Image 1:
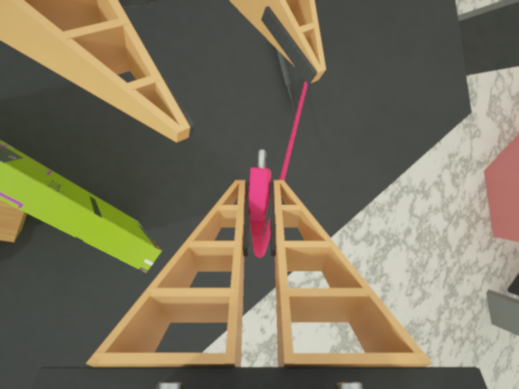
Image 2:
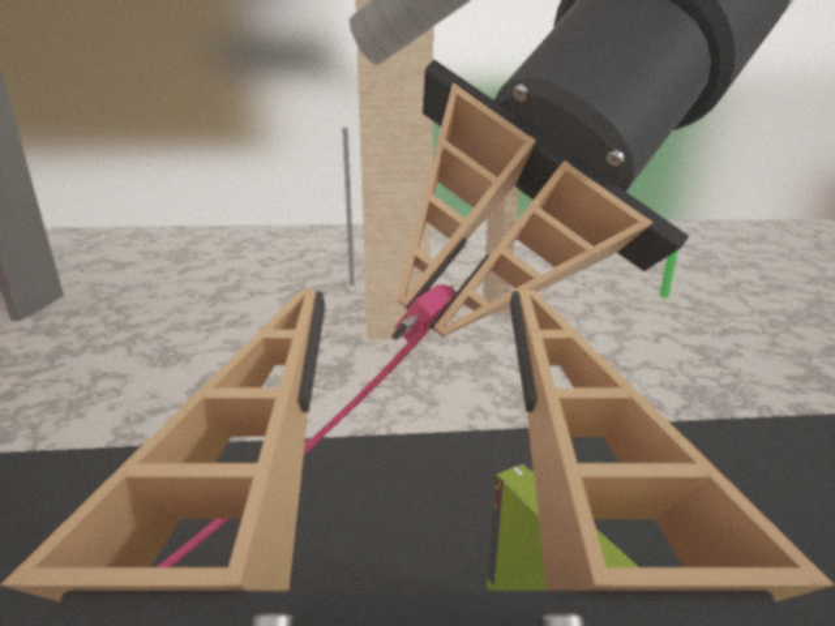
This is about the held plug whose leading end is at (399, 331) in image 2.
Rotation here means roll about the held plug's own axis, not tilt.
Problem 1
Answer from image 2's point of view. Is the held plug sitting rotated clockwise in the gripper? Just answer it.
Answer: yes
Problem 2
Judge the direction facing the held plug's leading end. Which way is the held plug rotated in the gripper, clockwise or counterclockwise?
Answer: clockwise
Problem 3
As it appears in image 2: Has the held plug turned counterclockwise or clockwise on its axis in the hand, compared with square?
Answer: clockwise
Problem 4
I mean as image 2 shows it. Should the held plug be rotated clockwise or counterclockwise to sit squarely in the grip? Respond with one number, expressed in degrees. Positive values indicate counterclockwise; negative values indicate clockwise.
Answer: 5.8
